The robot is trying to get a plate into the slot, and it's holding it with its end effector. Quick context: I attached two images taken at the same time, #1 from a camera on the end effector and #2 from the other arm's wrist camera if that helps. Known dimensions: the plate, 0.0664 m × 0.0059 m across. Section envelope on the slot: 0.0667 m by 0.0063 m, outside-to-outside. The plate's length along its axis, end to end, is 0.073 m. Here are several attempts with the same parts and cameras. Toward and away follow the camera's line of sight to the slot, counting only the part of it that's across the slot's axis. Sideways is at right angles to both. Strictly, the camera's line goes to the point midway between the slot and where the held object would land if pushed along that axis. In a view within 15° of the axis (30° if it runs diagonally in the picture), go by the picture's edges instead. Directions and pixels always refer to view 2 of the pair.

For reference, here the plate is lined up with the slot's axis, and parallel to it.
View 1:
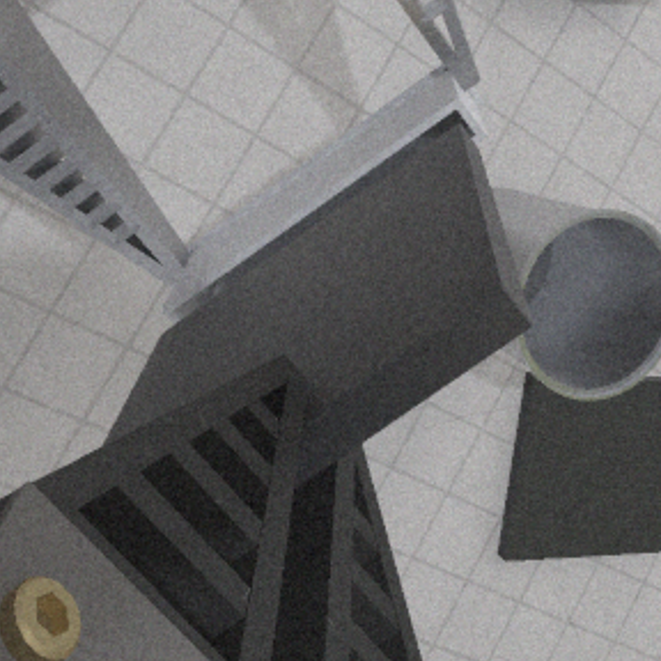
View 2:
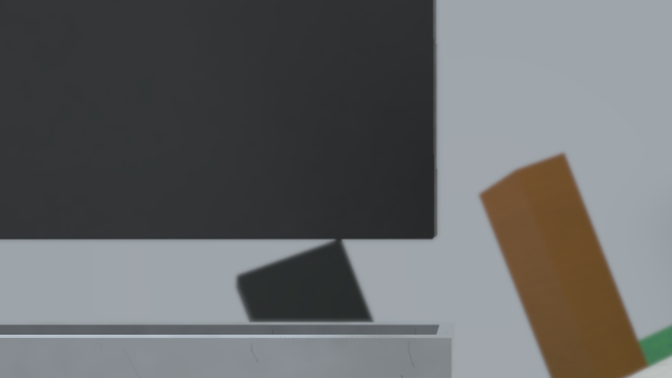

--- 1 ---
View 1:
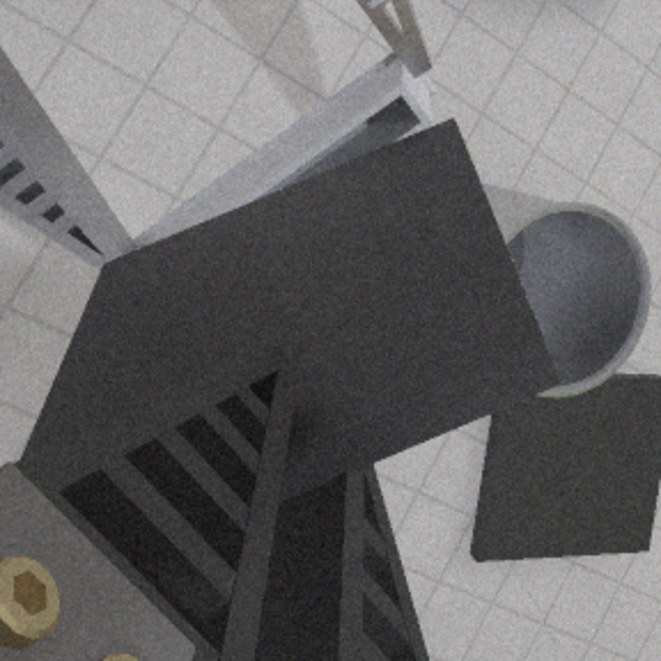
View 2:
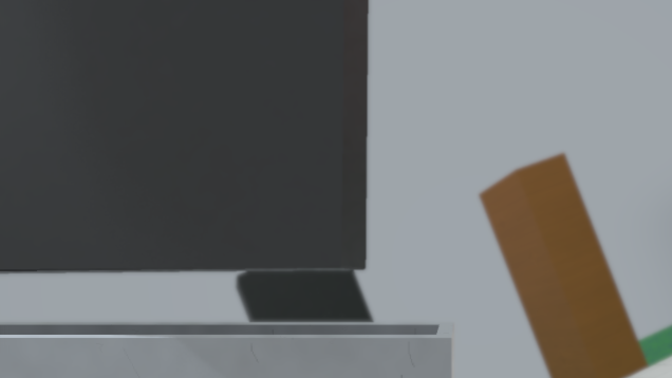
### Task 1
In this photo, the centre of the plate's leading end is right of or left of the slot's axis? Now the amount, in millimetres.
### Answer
left, 6 mm
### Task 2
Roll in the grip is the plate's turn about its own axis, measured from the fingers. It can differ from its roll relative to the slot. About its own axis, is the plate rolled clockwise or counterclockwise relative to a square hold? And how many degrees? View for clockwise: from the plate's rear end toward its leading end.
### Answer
clockwise, 14°
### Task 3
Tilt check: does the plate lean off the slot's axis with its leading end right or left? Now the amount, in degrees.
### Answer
left, 4°
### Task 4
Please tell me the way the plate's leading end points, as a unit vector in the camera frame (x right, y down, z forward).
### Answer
[0.00, 1.00, -0.05]

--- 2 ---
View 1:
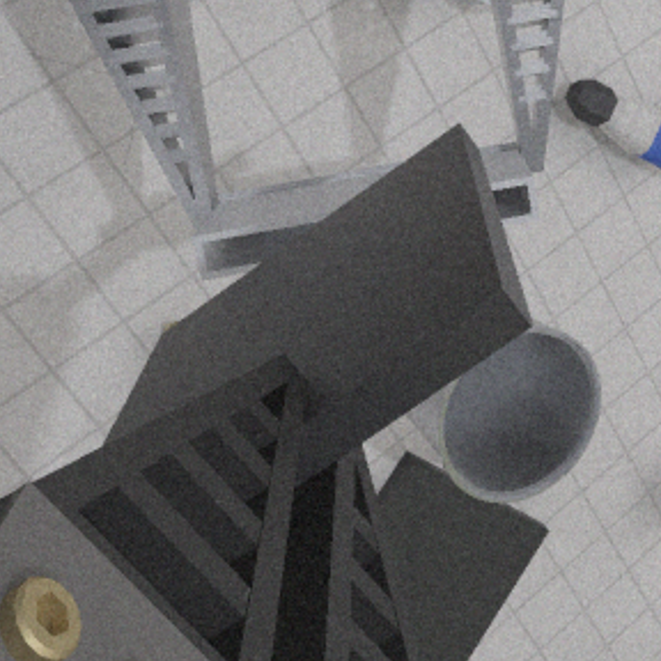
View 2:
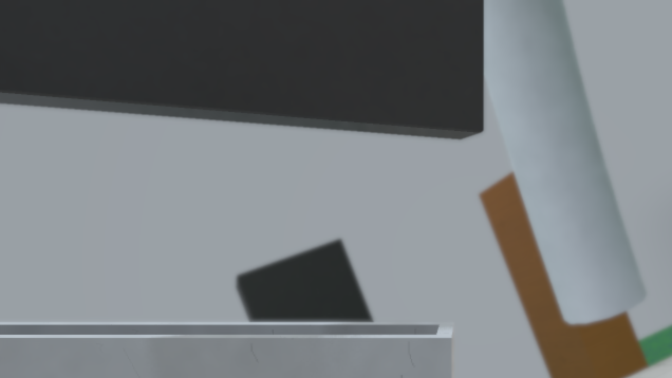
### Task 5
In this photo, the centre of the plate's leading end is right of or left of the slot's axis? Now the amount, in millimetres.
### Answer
right, 5 mm
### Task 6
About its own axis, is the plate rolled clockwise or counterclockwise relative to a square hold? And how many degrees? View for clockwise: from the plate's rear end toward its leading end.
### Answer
0°
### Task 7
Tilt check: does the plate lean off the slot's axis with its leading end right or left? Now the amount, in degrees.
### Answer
left, 2°
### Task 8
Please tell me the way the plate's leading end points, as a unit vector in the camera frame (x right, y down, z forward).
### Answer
[0.00, 1.00, 0.00]
